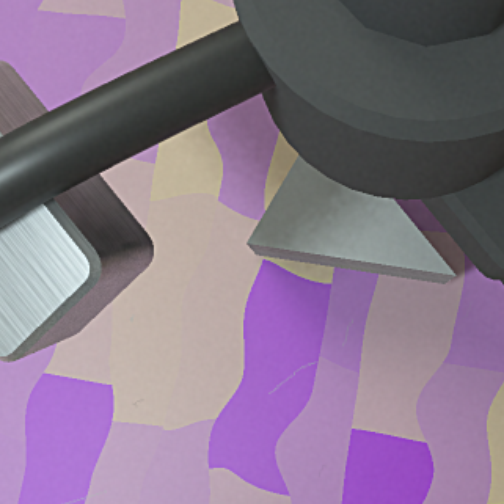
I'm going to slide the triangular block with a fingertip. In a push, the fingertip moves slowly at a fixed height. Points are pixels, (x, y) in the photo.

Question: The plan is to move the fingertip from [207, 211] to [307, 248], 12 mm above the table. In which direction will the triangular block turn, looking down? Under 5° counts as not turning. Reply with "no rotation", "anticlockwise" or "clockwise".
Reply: anticlockwise
